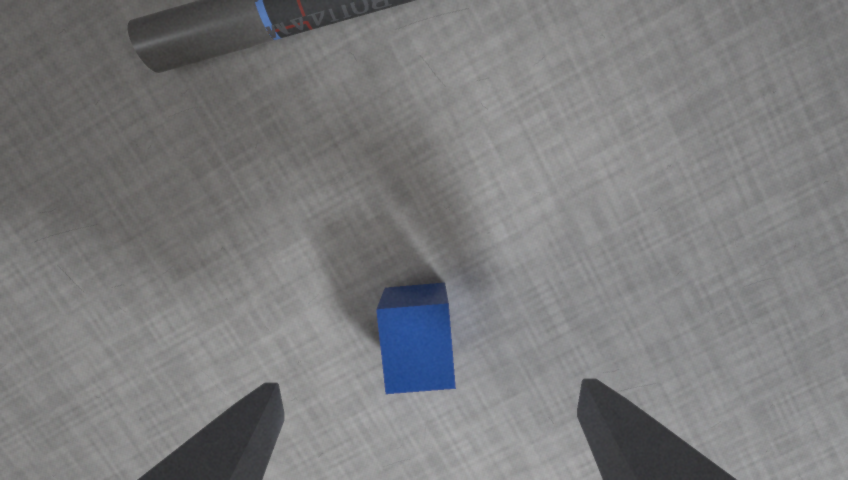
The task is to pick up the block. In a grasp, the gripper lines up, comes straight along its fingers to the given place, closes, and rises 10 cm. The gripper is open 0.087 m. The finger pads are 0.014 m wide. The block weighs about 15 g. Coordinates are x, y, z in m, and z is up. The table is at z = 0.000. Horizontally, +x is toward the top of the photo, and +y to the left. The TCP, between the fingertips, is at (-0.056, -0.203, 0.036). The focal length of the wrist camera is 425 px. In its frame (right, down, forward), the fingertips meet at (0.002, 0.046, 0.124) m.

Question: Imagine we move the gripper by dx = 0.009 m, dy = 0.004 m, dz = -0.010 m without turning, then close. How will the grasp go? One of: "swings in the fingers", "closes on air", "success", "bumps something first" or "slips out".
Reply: success

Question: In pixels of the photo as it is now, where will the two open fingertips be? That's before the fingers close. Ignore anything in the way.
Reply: (278, 356) and (556, 353)

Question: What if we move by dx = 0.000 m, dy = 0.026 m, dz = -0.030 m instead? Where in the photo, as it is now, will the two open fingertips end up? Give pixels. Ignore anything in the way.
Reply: (238, 357) and (478, 354)

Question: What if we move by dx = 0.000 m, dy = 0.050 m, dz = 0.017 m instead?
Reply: (60, 434) and (403, 430)

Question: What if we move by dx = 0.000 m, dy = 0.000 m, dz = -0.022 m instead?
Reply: (303, 367) and (556, 363)
